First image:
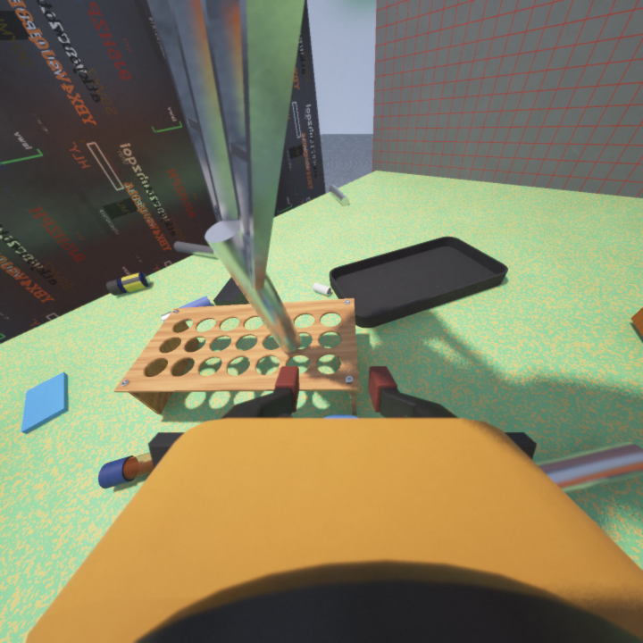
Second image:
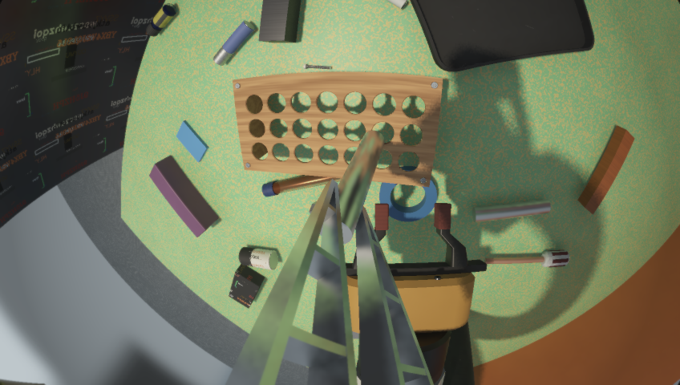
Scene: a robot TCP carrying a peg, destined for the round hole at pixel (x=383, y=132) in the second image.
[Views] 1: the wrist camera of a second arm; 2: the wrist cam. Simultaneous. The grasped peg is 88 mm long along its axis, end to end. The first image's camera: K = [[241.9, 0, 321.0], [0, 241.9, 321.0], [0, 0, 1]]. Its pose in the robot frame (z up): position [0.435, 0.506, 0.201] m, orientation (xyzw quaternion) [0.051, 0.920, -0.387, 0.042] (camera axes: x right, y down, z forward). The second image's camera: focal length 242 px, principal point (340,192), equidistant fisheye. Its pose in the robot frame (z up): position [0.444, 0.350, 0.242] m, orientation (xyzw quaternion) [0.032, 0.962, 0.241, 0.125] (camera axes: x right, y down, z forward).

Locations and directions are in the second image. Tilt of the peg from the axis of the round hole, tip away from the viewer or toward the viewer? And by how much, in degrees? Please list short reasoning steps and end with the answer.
If it were straight, the peg would be seen about 17° from end-on
It's seen about 28° from end-on
Its back end leans 28 - 17 = 11° away from the viewer, so its tip points toward the viewer
Answer: 11° toward

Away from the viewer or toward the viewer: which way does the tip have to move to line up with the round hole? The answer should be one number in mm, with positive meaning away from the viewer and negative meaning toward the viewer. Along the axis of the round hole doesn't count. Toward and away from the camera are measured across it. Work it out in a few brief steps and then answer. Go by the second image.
The second image: tip at (373,140), round hole at (383,132)
The first image: tip at (290,342), round hole at (301,339)
Let g be the gap along the axis, d the offset away from the second image's camera, and s the offset to the right in the second image
s ≈ -4.8 mm
In the second image it looks 6.7 mm out along the axis: 0.25 g + 0.97 d + 0.05 s = 6.7
In the first image it looks 0.1 mm out along the axis: 0.68 g - 0.63 d - 0.38 s = 0.1
Solving: g = 3.3 mm, d = 6.3 mm
Answer: -6.3

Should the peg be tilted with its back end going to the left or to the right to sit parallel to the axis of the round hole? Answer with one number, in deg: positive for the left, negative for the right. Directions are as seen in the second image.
-2
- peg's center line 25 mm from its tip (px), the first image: (278,321)
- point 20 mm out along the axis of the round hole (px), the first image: (295,319)
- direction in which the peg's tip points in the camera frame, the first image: [0.20, 0.57, 0.79]
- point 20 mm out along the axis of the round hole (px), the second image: (381,140)
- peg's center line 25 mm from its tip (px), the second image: (366,157)
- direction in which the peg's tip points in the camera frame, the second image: [0.29, -0.60, 0.74]
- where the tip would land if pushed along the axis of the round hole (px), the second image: (374,139)
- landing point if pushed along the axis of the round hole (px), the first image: (291,345)

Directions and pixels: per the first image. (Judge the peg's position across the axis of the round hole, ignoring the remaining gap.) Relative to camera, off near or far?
Near

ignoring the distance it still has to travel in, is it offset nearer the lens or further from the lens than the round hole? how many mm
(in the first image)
nearer the lens, 2.7 mm
